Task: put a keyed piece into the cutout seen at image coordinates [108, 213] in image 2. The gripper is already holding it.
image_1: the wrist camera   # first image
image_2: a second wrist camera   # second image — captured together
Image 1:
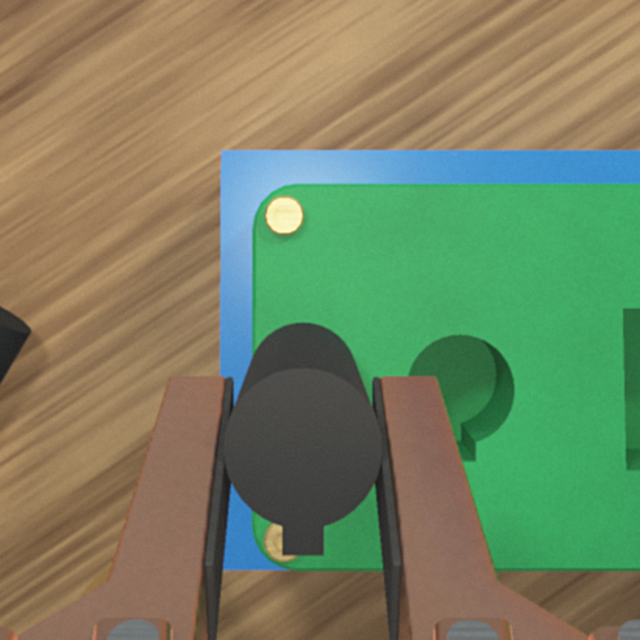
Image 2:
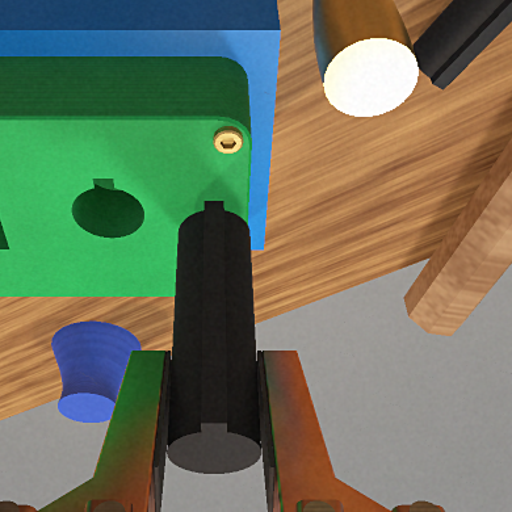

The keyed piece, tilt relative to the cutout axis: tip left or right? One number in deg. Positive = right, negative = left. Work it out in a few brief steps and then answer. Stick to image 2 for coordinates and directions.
Tip at (214, 234)
50 mm back along its center line: (214, 422)
If it were straight, that would be at (214, 422)
The difference has a component of 0.0 px right
At about 5.08 px/mm, that's 0.0 / 5.08 = 0.0 mm
Its tail end leans asin(0.0 / 50) = 0° that way
Answer: 0

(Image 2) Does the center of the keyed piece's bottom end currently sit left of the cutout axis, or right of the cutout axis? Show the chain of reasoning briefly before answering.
Tip at (214, 234), cutout at (108, 213)
Gap along the axis ≈ 4.7 mm
Pushed straight in, it lands at (214, 220)
Its miss has a component of 106.1 px right
Scale that way ≈ 3.99 px/mm
Offset = 106.1 / 3.99 = 26.6 mm
Answer: right
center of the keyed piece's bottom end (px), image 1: (303, 377)
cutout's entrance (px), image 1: (460, 389)
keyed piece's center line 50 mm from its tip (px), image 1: (303, 437)
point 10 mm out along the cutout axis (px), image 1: (469, 398)
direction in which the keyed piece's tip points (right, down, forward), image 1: [0.00, 0.07, 1.00]
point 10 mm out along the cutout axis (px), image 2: (103, 243)
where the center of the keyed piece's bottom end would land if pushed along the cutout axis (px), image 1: (303, 373)
